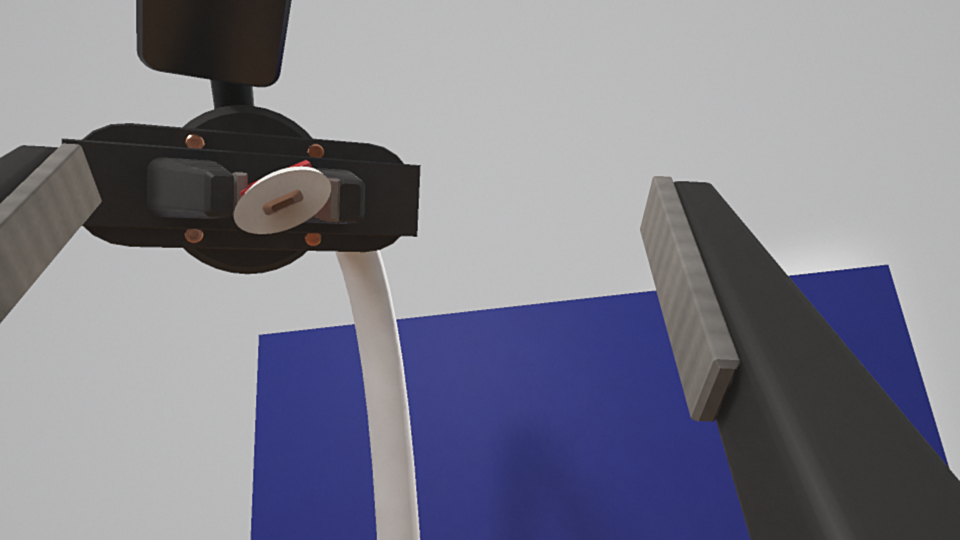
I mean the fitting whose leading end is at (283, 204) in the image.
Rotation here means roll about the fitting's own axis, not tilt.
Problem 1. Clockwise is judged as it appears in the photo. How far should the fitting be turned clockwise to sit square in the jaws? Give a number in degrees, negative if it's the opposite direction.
+28
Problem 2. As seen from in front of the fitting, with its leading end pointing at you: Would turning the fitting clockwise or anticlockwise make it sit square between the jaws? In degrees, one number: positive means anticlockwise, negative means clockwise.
-28
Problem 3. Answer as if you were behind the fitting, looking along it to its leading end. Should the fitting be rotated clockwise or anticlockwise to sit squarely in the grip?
Anticlockwise
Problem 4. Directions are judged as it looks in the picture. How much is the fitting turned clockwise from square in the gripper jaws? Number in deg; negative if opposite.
-28
